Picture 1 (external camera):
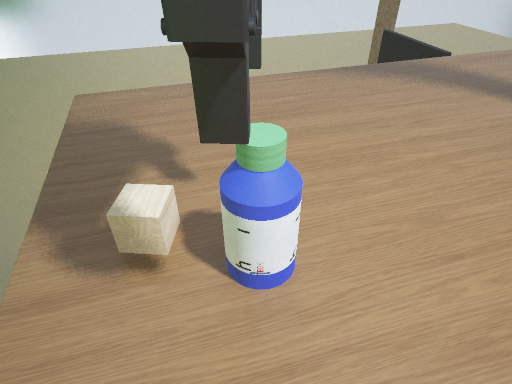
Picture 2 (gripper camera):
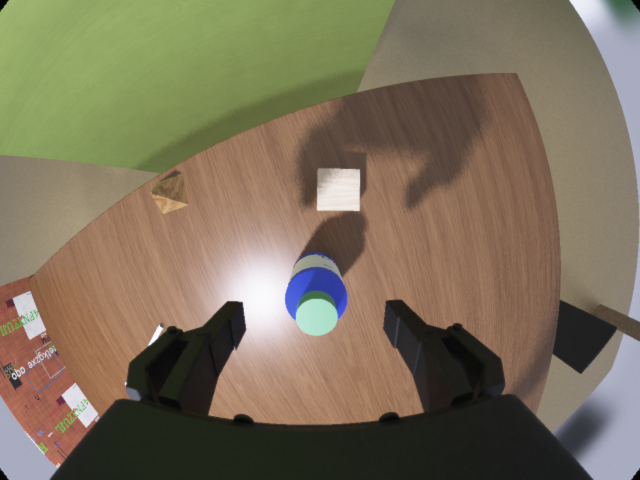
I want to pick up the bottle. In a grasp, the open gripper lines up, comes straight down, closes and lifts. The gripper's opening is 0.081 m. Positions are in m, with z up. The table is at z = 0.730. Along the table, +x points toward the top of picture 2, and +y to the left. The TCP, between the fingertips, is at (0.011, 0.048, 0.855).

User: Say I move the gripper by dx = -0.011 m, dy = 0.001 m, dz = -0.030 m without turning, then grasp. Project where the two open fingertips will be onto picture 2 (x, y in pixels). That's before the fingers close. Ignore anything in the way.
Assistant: (255, 311) and (369, 310)

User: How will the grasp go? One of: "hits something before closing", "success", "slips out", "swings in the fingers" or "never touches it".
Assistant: success
